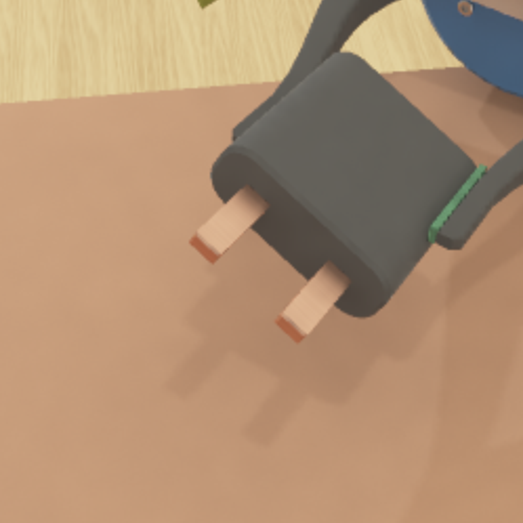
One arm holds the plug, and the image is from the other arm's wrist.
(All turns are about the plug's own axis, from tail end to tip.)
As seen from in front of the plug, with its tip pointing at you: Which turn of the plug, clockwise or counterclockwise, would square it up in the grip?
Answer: counterclockwise
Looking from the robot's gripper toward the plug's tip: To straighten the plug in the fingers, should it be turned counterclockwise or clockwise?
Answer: clockwise
